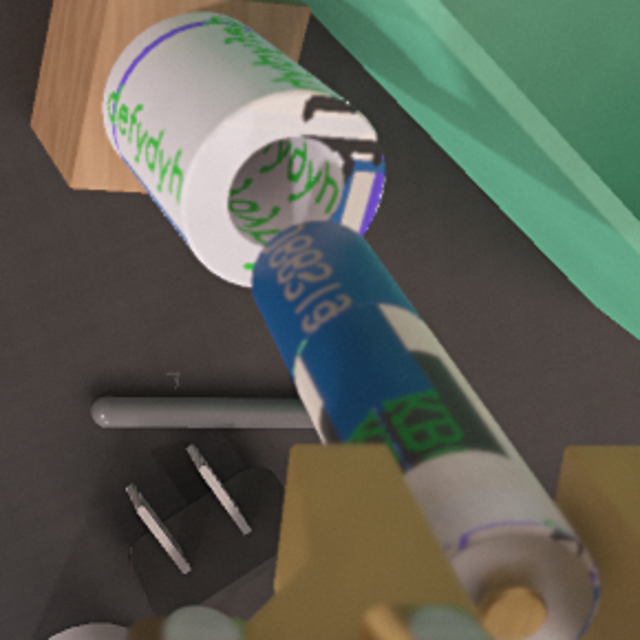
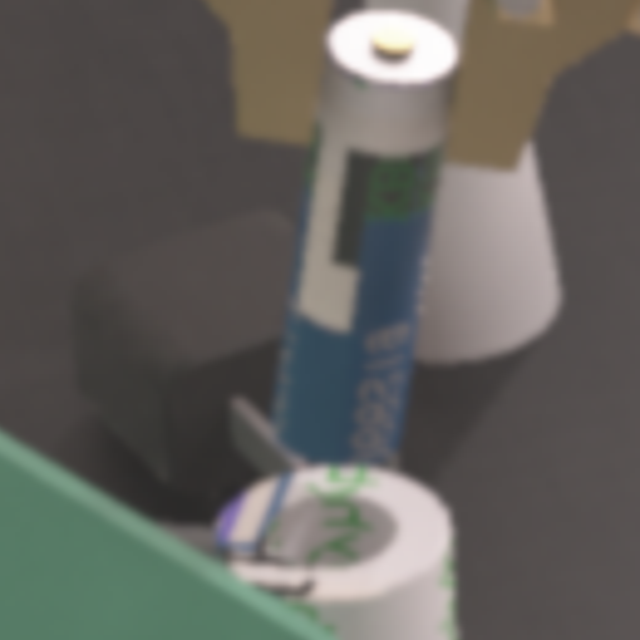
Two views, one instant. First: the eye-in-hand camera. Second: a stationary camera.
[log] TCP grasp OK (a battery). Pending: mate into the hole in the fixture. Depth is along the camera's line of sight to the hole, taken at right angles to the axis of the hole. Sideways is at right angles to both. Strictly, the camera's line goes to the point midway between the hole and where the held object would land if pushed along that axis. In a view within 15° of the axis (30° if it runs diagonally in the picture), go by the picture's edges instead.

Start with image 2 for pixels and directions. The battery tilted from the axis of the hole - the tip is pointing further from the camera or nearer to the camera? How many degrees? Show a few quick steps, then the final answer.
If it were straight, the battery would be seen about 56° from end-on
It's seen about 55° from end-on
Its tail end leans 56 - 55 = 1° nearer to the camera, so its tip points further from the camera
Answer: Further, 1°
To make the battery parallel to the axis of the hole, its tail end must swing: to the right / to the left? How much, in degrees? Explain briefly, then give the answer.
Tip at (335, 433)
50 mm back along its center line: (392, 47)
If it were straight, that would be at (311, 39)
The difference has a component of 80.7 px to the right
At about 9.5 px/mm, that's 80.7 / 9.5 = 8.5 mm
Its tail end leans asin(8.5 / 50) = 10° that way, so its tip points to the left
Answer: Left, 10°
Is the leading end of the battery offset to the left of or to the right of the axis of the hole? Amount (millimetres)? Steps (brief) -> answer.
Tip at (335, 433), hole at (332, 531)
Gap along the axis ≈ 8.9 mm
Pushed straight in, it lands at (339, 500)
Its miss has a component of 8.8 px to the right
Scale that way ≈ 9.01 px/mm
Offset = 8.8 / 9.01 = 1.0 mm
Answer: Right, 1.0 mm
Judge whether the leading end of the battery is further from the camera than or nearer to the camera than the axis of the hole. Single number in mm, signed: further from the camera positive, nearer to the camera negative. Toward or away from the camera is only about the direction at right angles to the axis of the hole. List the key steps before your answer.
Image 2: tip at (335, 433), hole at (332, 531)
Image 1: tip at (312, 275), hole at (285, 193)
Let g be the gap along the axis, d the offset away from image 2's camera, and s the offset to the right in image 2
s ≈ 1.0 mm
In image 2 it looks 10.7 mm out along the axis: 0.82 g + 0.57 d = 10.7
In image 1 it looks 4.4 mm across the axis (down is positive): 0.62 d + 0.78 s = 4.4
Solving: g = 9.0 mm, d = 5.8 mm
Answer: +5.8
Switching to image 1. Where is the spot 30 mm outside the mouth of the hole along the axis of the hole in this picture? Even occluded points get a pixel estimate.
(422, 329)
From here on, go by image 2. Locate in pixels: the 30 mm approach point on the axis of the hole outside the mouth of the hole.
(318, 302)
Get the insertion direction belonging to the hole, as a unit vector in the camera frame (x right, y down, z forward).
[0.09, 0.78, 0.62]
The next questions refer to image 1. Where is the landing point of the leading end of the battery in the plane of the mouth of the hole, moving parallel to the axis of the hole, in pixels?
(278, 238)
